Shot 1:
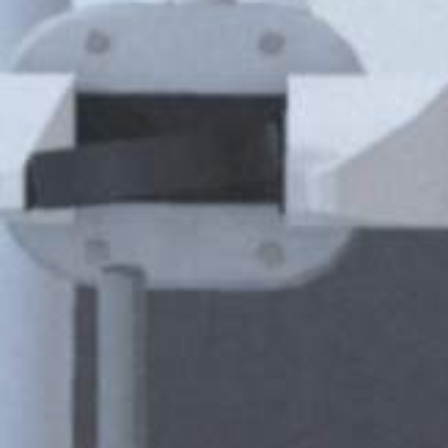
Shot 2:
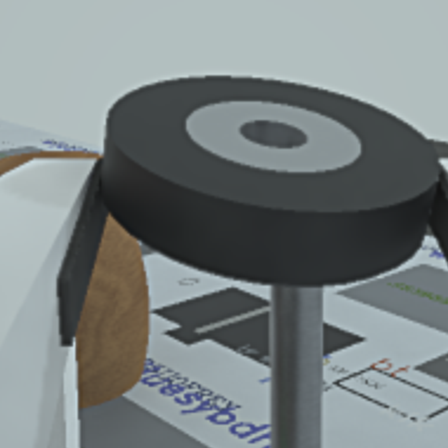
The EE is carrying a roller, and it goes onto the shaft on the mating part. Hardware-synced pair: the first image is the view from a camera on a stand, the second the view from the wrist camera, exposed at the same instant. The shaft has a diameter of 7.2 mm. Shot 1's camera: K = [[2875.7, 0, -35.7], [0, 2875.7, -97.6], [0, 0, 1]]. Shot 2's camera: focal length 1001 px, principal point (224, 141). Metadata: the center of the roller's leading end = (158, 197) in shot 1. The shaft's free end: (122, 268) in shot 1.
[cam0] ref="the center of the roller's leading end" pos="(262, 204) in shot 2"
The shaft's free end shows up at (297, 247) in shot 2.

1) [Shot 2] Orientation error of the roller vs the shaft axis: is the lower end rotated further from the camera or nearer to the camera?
further

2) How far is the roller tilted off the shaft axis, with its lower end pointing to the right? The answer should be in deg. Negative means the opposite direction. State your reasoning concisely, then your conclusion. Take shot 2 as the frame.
Lower end at (262, 204)
10 mm back along its center line: (274, 129)
If it were straight, that would be at (262, 123)
The difference has a component of 12.0 px to the right
At about 8.42 px/mm, that's 12.0 / 8.42 = 1.4 mm
Its tail end leans asin(1.4 / 10) = 8° that way, so its lower end points to the left
Answer: -8

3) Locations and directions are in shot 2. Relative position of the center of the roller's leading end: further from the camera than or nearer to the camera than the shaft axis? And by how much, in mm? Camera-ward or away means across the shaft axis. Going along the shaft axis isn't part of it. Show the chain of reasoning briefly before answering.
Shot 2: lower end at (262, 204), shaft at (297, 247)
Shot 1: lower end at (158, 197), shaft at (122, 268)
Let g be the gap along the axis, d the offset away from shot 2's camera, and s the offset to the right in shot 2
s ≈ -4.4 mm
In shot 2 it looks 5.2 mm out along the axis: 0.95 g + 0.3 d + 0.01 s = 5.2
In shot 1 it looks 11.4 mm out along the axis: 0.97 g - 0.24 d + 0.03 s = 11.4
Solving: g = 9.1 mm, d = -11.3 mm
Answer: 11.3 mm nearer
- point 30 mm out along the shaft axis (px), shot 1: (122, 79)
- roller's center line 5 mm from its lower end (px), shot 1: (154, 165)
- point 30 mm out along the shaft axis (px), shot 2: (298, 24)
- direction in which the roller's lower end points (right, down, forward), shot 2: [-0.12, 0.91, 0.39]
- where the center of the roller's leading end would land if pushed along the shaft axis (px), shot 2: (262, 275)
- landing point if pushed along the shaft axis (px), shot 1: (158, 252)

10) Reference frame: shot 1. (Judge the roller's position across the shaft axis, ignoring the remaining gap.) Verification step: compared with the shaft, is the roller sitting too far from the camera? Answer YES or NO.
YES
